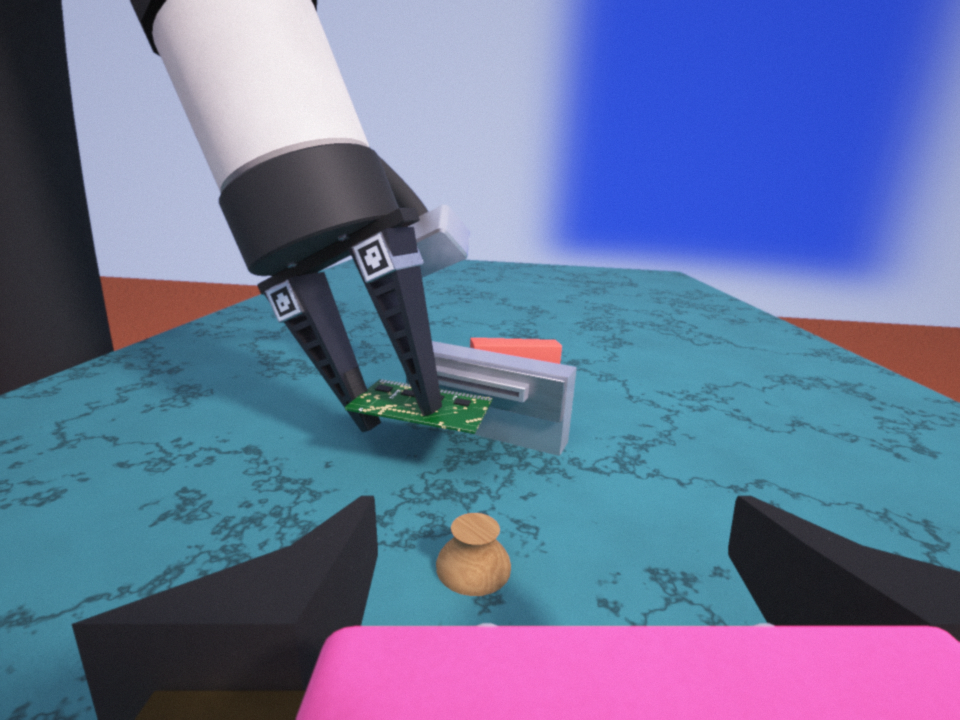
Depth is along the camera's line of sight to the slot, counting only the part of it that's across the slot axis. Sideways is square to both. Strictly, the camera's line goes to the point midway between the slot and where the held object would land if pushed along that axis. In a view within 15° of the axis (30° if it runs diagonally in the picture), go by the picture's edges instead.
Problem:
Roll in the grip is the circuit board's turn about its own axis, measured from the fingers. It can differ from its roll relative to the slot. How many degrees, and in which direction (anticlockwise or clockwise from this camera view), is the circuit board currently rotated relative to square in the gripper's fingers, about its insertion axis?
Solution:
29°, clockwise
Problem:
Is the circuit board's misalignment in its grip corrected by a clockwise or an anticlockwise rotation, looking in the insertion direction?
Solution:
Anticlockwise
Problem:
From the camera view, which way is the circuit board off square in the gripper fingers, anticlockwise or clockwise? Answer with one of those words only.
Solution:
clockwise
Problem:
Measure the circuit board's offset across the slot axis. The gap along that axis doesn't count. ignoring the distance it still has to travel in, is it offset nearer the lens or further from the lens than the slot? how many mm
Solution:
further from the lens, 10 mm
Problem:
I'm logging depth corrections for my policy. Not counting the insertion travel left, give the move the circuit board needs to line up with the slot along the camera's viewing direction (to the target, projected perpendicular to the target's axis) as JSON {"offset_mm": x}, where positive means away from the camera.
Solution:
{"offset_mm": -10}
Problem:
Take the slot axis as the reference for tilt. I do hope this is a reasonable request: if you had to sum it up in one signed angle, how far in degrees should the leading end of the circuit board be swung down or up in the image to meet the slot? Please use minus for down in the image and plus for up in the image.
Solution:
-7°
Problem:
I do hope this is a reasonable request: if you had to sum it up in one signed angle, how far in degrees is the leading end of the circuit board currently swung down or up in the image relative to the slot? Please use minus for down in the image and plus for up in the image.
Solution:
+7°
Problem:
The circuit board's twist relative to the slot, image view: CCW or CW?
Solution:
CW
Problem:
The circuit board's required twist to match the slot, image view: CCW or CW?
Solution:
CCW
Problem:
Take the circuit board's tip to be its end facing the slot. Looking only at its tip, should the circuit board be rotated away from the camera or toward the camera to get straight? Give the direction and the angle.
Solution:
Toward the camera, 9°
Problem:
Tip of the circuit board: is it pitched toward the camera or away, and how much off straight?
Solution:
Away, 9°
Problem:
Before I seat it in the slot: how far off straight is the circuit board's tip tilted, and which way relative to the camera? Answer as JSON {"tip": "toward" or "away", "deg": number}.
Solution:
{"tip": "away", "deg": 9}
